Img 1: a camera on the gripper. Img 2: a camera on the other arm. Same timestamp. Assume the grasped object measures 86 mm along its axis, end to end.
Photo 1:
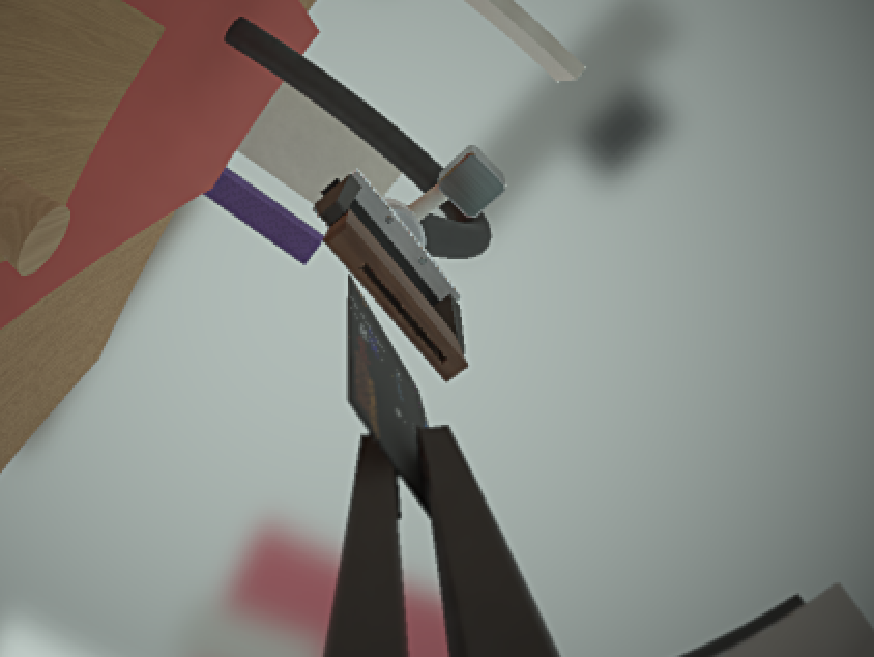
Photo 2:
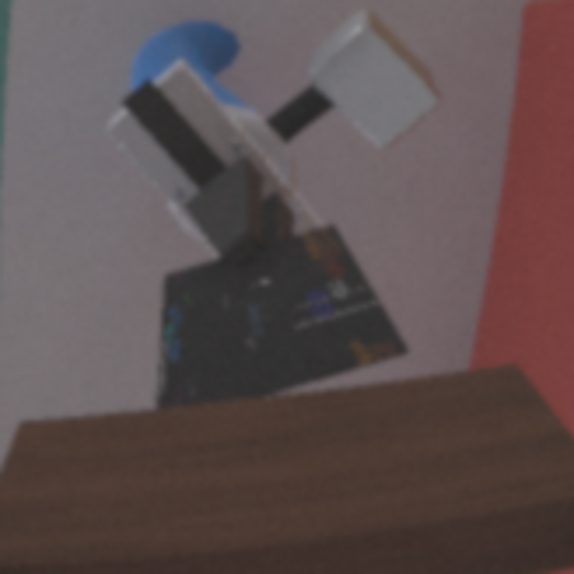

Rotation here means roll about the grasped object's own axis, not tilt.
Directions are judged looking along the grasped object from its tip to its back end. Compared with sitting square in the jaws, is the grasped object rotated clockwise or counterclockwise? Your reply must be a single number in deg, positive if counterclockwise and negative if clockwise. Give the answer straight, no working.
-23
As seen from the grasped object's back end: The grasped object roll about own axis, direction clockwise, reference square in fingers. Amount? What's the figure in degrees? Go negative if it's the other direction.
-23
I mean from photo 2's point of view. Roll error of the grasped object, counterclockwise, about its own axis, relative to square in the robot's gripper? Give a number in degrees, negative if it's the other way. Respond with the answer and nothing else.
-23
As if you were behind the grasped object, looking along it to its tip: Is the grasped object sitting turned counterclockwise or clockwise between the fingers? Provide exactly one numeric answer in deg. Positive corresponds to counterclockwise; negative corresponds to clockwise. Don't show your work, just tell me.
23
